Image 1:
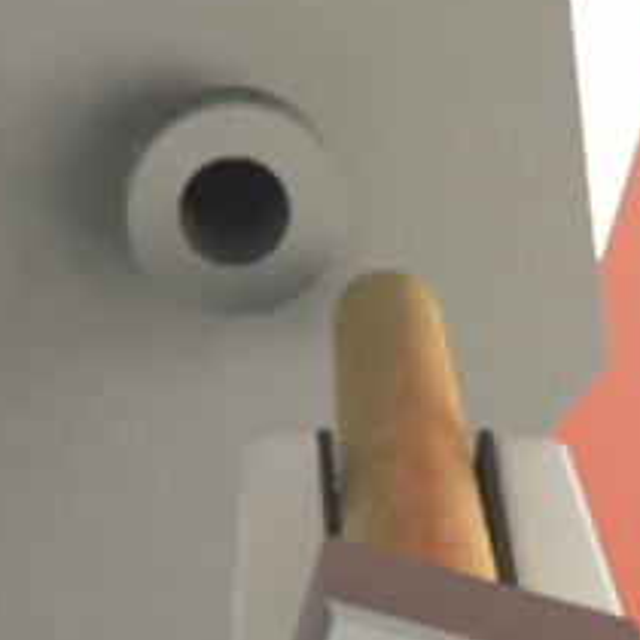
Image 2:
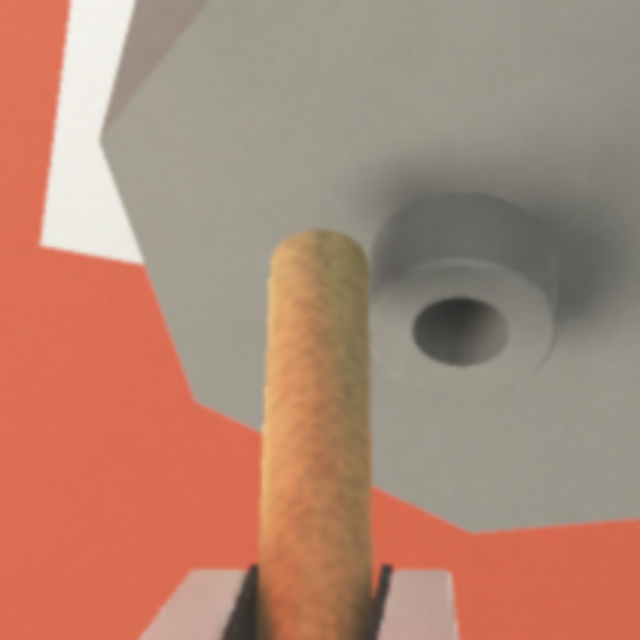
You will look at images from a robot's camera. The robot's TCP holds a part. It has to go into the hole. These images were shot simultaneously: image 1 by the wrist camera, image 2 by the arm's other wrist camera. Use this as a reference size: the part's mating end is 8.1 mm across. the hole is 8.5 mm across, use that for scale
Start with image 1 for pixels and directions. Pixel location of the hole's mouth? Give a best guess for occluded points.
[234, 211]

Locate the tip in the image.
[385, 320]

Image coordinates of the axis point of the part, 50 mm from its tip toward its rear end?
[420, 605]

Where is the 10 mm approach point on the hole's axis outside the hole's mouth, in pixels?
[239, 240]

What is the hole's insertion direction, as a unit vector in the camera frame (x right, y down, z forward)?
[0.00, -0.17, 0.99]

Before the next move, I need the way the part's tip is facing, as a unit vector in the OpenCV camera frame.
[0.08, -0.21, 0.97]

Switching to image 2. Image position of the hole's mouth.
[460, 332]

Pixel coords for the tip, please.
[319, 266]

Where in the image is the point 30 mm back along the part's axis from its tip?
[316, 539]

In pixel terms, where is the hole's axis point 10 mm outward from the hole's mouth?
[457, 418]

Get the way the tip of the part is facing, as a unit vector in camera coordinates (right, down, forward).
[-0.08, -0.64, 0.76]

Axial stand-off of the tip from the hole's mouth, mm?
1 mm

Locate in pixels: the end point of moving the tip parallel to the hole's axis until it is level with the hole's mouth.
[320, 262]

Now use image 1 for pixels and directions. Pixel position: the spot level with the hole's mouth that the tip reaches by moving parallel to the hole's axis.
[384, 319]

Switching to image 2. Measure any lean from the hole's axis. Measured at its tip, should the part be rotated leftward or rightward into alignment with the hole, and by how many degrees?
Rightward, 4°

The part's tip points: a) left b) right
a

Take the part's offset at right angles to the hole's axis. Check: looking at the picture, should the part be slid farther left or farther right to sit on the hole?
Farther right

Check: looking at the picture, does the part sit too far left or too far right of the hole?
Too far left

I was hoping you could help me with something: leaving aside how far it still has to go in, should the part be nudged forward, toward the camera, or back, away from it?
back

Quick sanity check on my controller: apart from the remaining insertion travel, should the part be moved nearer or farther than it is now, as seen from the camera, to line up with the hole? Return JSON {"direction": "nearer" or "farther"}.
{"direction": "farther"}

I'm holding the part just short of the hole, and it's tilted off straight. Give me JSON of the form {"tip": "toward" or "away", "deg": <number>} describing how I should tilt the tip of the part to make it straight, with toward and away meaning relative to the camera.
{"tip": "toward", "deg": 3}

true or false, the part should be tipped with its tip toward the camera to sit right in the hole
true
